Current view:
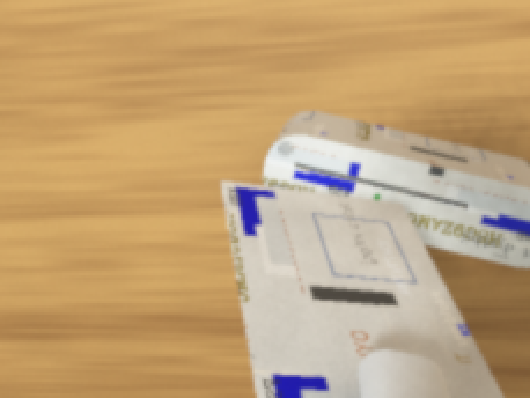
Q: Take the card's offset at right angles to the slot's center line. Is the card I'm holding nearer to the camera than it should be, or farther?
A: It's nearer than it should be.
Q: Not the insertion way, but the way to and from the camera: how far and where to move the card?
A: 1.6 mm farther from the camera
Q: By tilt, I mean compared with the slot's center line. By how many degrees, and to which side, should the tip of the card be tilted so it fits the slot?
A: 18.7° to the right
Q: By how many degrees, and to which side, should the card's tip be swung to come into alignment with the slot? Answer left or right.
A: 18.7 degrees, right
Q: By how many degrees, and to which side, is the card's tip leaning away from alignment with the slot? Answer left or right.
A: 18.7 degrees, left
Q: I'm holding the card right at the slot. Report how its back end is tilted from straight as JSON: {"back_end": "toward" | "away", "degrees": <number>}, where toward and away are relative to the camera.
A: {"back_end": "away", "degrees": 13.9}
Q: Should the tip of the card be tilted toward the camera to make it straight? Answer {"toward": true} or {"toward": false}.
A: {"toward": false}
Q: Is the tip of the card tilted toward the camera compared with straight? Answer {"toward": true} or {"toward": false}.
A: {"toward": true}
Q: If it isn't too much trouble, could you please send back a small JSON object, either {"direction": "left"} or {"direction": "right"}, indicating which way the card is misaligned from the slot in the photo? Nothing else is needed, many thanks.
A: {"direction": "left"}
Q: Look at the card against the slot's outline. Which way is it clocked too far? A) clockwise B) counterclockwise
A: A
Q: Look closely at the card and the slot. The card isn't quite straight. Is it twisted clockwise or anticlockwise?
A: clockwise
